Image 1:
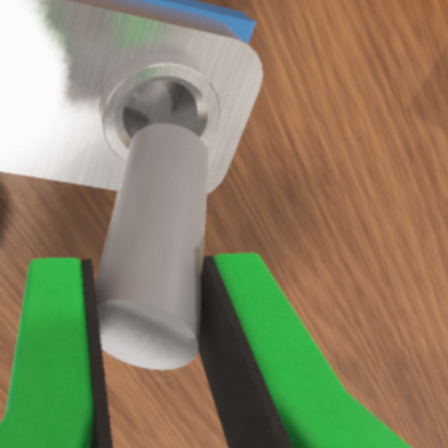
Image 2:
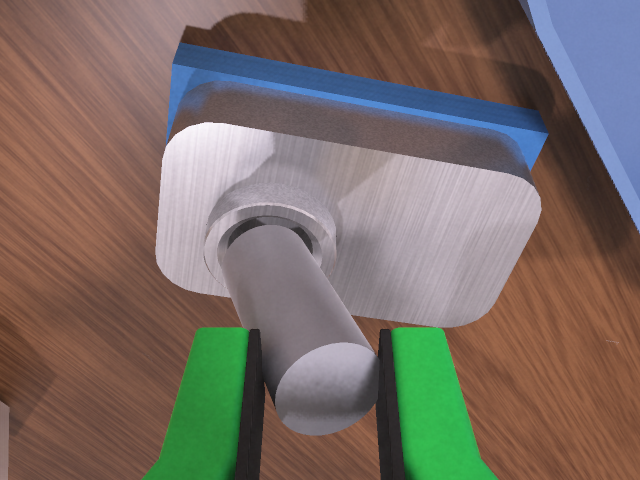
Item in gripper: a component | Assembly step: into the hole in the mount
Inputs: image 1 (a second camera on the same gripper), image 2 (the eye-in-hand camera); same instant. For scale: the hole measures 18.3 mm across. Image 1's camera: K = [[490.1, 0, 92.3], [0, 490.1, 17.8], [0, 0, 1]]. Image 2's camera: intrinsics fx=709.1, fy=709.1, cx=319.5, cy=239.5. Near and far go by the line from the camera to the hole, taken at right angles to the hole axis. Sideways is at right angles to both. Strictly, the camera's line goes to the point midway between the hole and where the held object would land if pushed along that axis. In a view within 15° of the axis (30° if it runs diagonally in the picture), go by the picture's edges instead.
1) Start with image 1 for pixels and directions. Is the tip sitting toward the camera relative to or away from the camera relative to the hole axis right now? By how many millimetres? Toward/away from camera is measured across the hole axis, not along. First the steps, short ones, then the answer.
Image 1: tip at [168, 154], hole at [162, 119]
Image 2: tip at [265, 264], hole at [269, 256]
Let g be the gap along the axis, d the offset away from image 1's camera, and s the offset to the right in image 1
s ≈ -1.8 mm
In image 1 it looks 7.5 mm out along the axis: 0.53 g + 0.85 d + 0.01 s = 7.5
In image 2 it looks 1.7 mm out along the axis: 0.67 g - 0.63 d + 0.39 s = 1.7
Solving: g = 7.5 mm, d = 4.2 mm
So: 4.2 mm away
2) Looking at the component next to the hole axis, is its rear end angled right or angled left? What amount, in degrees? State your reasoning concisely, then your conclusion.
Tip at [168, 154]
30 mm back along its center line: [149, 277]
If it were straight, that would be at [211, 257]
The difference has a component of 65.8 px left
At about 5.92 px/mm, that's 65.8 / 5.92 = 11.1 mm
Its rear end leans asin(11.1 / 30) = 22° that way, so its tip points right
So: 22° left
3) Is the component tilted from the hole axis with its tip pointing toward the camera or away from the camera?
Toward
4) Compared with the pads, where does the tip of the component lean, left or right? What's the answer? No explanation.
Right
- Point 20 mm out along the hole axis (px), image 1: [184, 170]
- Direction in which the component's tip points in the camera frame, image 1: [0.24, -0.47, 0.85]
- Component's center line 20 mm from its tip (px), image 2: [293, 319]
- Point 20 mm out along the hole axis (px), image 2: [264, 327]
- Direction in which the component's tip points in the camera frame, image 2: [-0.31, -0.45, 0.83]
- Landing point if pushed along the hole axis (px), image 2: [267, 240]
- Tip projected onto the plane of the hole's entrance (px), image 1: [161, 136]
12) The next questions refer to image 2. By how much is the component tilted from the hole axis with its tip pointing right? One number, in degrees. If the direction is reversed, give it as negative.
-17
